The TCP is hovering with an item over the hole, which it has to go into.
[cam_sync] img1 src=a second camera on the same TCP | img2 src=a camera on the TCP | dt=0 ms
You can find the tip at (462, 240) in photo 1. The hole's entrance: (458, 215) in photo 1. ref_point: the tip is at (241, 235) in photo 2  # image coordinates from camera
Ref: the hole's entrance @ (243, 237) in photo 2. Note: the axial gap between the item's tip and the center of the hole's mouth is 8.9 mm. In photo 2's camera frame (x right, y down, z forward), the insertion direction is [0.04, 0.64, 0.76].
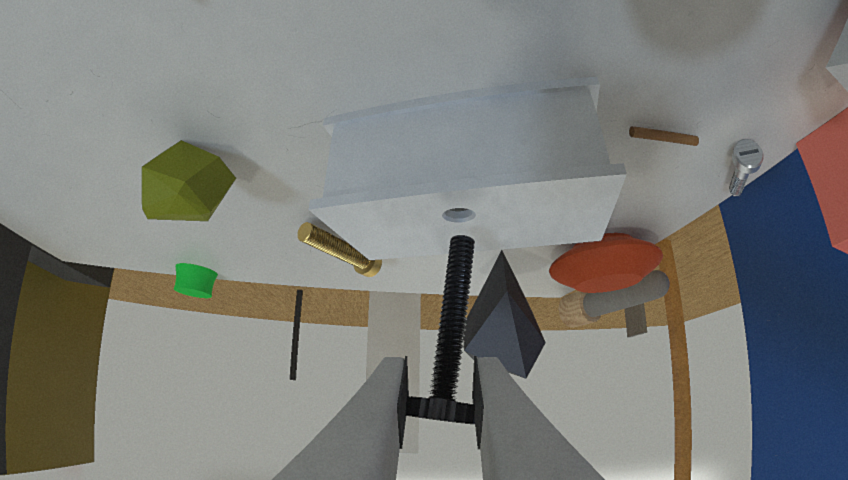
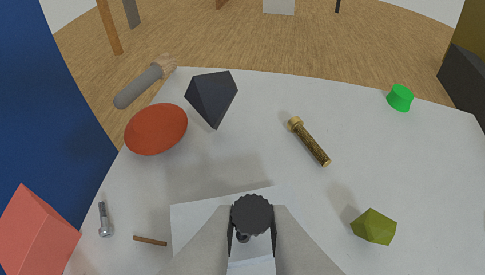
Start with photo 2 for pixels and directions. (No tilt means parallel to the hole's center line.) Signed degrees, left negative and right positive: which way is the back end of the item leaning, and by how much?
+7°
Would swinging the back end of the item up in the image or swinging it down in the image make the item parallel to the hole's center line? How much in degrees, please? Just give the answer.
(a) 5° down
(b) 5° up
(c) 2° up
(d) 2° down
b
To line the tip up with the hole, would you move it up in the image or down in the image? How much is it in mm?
1 mm up
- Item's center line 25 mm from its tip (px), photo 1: (453, 317)
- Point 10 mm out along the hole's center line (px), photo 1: (459, 244)
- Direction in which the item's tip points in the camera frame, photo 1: [0.15, -0.89, 0.44]
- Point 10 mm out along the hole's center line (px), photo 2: (242, 233)
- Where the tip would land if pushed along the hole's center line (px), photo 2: (242, 238)
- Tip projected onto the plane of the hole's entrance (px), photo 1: (461, 214)
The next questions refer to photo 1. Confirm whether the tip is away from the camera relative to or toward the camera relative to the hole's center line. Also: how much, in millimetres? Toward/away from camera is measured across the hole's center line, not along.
1 mm toward
